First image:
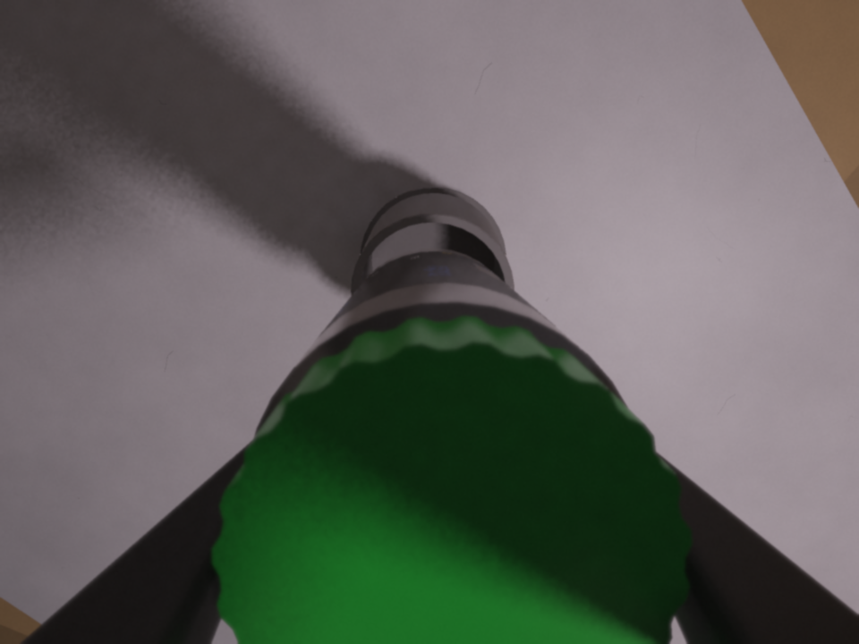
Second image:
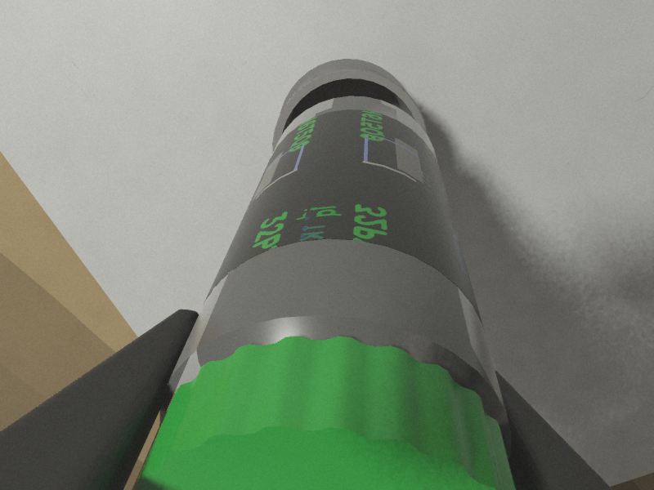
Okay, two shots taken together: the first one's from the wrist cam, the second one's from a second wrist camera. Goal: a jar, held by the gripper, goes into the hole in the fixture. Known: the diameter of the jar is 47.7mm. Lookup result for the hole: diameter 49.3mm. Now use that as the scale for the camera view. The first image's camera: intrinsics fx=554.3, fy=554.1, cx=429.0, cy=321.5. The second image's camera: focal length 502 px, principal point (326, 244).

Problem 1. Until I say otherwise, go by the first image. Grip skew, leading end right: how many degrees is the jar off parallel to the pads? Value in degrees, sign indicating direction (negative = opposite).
-2
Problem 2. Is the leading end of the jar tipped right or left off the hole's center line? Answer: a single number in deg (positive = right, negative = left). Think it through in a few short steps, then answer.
Leading end at (431, 333)
50 mm back along its center line: (437, 390)
If it were straight, that would be at (430, 433)
The difference has a component of 6.0 px right
At about 5.16 px/mm, that's 6.0 / 5.16 = 1.2 mm
Its rear end leans asin(1.2 / 50) = 1° that way, so its leading end points left
Final answer: -1
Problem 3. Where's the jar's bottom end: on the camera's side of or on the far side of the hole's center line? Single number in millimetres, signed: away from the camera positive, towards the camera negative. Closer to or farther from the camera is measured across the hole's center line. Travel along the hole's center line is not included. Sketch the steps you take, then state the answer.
Leading end at (431, 333), hole at (432, 295)
Gap along the axis ≈ 33.3 mm
Pushed straight in, it lands at (432, 294)
Its miss has a component of 1.1 px towards the camera
Scale that way ≈ 2.81 px/mm
Offset = 1.1 / 2.81 = 0.4 mm
Final answer: -0.4
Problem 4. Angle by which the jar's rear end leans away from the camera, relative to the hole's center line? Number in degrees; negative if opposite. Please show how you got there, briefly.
If it were straight, the jar would be seen about 23° from end-on
It's seen about 13° from end-on
Its rear end leans 23 - 13 = 10° towards the camera, so its leading end points away from the camera
Final answer: -10
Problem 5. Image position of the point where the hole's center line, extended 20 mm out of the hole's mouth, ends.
(432, 317)
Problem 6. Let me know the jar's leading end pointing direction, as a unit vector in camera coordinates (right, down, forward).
[-0.02, -0.20, 0.98]
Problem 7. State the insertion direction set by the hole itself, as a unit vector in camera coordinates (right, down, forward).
[0.01, -0.38, 0.93]
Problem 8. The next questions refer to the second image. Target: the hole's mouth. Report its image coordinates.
(350, 151)
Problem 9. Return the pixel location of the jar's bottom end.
(353, 176)
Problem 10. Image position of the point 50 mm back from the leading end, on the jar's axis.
(345, 276)
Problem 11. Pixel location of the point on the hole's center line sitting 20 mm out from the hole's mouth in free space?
(352, 164)
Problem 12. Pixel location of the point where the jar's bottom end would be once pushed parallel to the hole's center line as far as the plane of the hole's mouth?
(350, 153)
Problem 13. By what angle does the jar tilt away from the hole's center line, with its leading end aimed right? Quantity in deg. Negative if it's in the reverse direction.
4
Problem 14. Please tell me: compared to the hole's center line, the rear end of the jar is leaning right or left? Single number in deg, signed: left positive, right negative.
4
